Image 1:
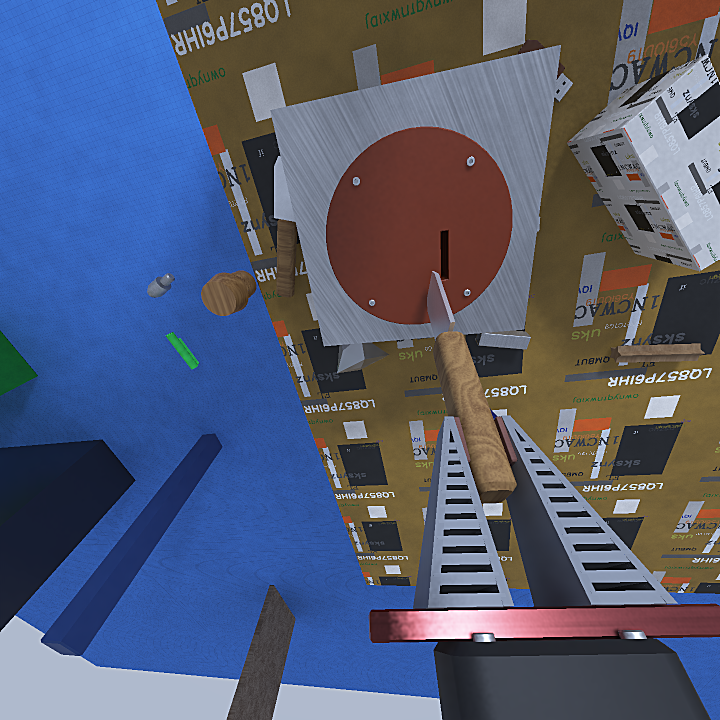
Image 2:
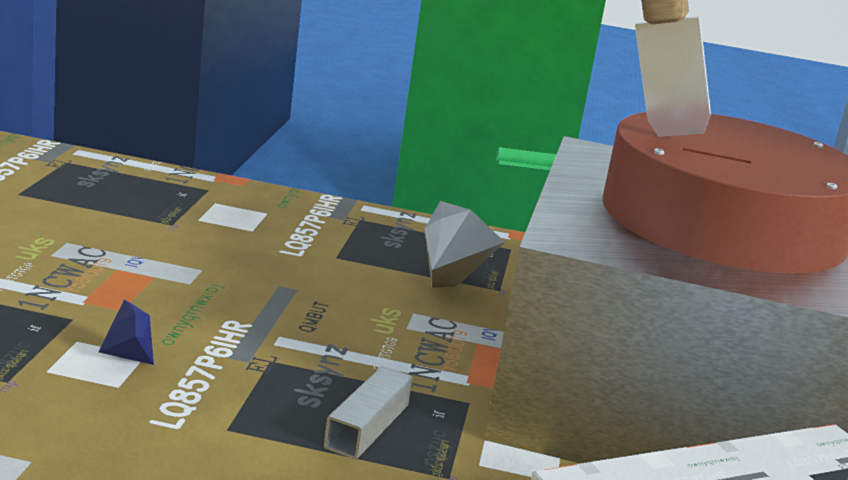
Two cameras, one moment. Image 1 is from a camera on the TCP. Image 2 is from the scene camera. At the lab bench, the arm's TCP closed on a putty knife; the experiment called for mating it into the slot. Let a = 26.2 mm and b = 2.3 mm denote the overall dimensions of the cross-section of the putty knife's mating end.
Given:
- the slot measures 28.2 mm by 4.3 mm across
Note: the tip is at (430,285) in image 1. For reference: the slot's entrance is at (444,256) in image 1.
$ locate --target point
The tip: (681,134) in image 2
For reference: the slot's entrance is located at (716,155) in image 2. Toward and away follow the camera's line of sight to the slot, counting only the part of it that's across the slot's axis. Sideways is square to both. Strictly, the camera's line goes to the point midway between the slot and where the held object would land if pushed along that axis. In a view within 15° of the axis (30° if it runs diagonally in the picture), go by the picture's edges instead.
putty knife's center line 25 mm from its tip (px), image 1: (438,310)
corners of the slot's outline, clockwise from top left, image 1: (440,231), (448,230), (448,279), (441,280)
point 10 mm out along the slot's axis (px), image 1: (447,259)
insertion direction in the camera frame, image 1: [0.11, -0.49, 0.86]
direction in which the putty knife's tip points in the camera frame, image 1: [-0.01, -0.74, 0.67]
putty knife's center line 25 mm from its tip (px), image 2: (674,78)
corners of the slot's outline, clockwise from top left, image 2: (682,147), (750,160), (750,163), (682,149)
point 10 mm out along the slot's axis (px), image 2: (721,132)
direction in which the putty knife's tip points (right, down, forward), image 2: [0.20, 0.91, 0.37]
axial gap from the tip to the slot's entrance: 3.2 mm
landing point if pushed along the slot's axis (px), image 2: (679,141)
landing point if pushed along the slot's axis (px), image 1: (429,283)

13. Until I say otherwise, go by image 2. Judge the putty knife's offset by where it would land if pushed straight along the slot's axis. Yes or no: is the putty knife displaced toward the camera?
No

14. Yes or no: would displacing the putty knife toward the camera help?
Yes

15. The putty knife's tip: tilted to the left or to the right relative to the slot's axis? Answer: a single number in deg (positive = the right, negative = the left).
+18.7

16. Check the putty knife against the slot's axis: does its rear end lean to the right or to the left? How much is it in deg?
left, 18.7°

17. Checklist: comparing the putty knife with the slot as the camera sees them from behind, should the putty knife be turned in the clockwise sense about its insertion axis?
No

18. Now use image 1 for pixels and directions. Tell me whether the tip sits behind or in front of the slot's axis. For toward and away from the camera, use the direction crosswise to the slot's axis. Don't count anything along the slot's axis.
behind

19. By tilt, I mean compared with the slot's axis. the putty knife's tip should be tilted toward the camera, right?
no

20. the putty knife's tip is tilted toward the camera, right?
yes
